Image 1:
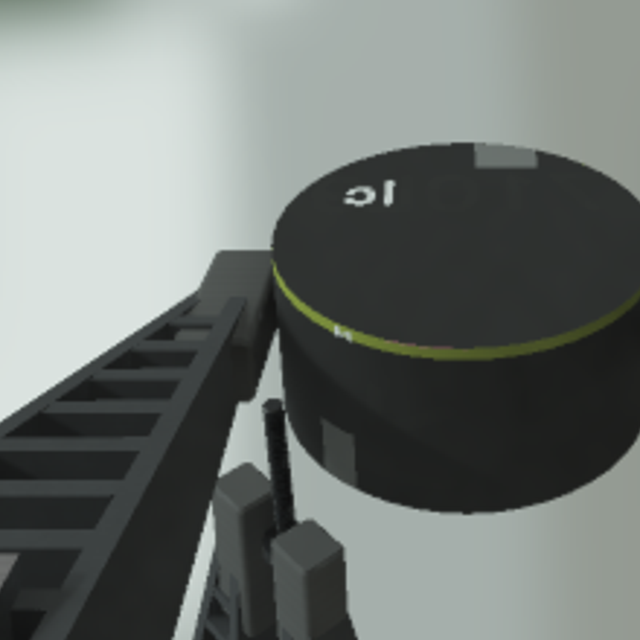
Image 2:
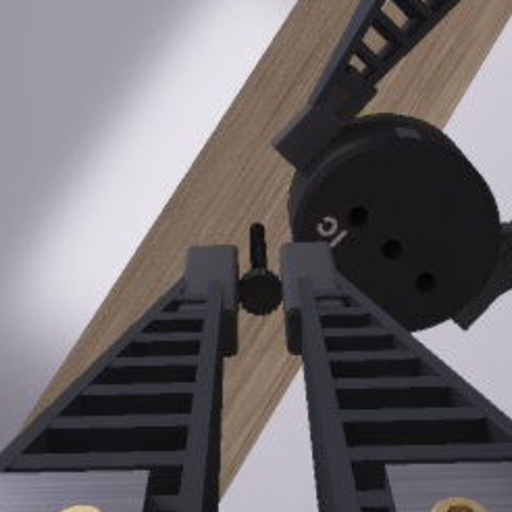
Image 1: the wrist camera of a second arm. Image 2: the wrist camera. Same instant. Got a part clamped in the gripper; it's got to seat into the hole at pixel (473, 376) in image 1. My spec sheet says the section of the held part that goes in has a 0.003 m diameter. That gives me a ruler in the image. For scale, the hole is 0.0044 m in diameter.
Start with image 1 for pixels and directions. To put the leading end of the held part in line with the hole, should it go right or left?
right

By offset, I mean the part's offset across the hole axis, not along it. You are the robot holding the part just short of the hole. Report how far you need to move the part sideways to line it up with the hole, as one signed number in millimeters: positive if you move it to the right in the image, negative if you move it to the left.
+25 mm
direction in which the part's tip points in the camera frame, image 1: [-0.04, -0.92, -0.38]
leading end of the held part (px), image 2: (257, 229)
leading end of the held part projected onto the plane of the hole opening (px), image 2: (256, 202)
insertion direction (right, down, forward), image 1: [-0.03, -0.93, -0.37]

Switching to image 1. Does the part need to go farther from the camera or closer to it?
Closer to the camera, by 15 mm.

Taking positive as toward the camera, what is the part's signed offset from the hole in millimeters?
-15 mm
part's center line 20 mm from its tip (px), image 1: (285, 519)
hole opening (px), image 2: (392, 250)
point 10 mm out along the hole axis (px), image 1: (473, 443)

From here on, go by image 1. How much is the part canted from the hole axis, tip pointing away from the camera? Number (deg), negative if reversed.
-0.4
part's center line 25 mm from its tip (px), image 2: (260, 292)

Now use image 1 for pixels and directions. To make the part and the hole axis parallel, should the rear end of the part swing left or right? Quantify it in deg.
left, 0.9°
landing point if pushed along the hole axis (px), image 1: (265, 316)
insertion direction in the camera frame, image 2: [0.02, -0.19, 0.98]
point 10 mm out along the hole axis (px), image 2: (401, 271)
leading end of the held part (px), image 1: (272, 404)

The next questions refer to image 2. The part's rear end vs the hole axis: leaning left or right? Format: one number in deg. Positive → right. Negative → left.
0.0
